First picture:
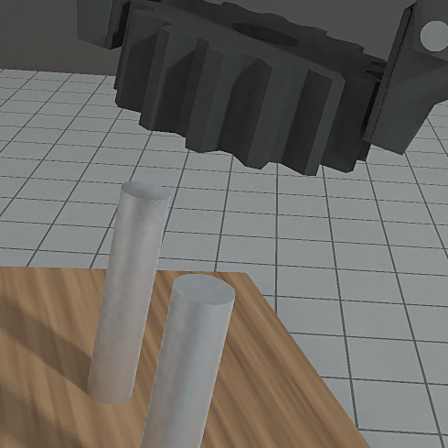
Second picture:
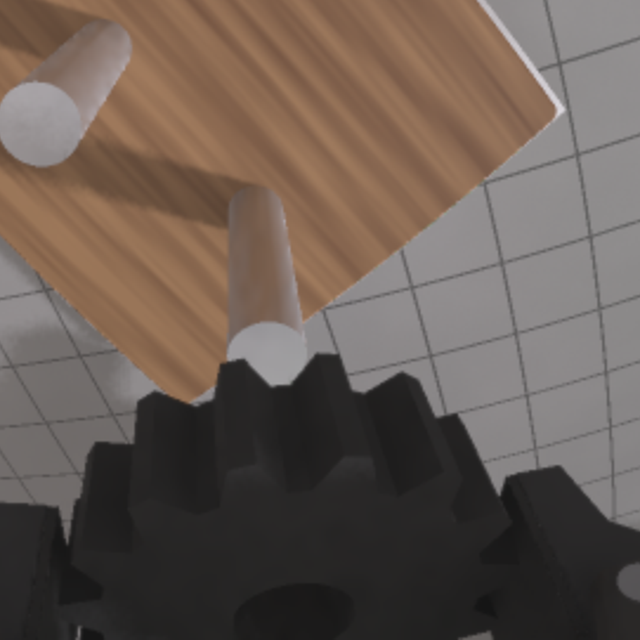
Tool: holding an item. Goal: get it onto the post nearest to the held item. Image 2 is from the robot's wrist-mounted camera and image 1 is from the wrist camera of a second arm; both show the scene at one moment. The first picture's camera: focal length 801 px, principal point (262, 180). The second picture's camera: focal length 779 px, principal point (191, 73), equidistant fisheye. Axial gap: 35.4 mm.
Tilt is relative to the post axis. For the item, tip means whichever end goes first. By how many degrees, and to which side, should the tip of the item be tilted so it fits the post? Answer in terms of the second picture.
3° to the right
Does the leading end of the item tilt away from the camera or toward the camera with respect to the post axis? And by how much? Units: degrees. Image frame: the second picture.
2° toward
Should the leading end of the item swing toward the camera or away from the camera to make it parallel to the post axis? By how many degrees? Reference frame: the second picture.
2° away
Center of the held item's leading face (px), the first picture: (241, 119)
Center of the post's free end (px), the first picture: (204, 288)
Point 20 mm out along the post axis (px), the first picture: (224, 196)
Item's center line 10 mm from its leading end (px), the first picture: (255, 67)
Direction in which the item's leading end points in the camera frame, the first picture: [-0.26, 0.90, 0.35]
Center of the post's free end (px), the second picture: (267, 355)
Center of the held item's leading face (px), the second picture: (279, 513)
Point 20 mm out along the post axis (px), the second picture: (273, 435)
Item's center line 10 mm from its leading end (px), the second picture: (288, 575)
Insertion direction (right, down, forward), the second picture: [0.05, -0.21, 0.98]
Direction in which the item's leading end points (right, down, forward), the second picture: [-0.01, -0.24, 0.97]
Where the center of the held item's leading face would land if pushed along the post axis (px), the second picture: (267, 355)
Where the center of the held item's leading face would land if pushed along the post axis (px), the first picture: (205, 288)
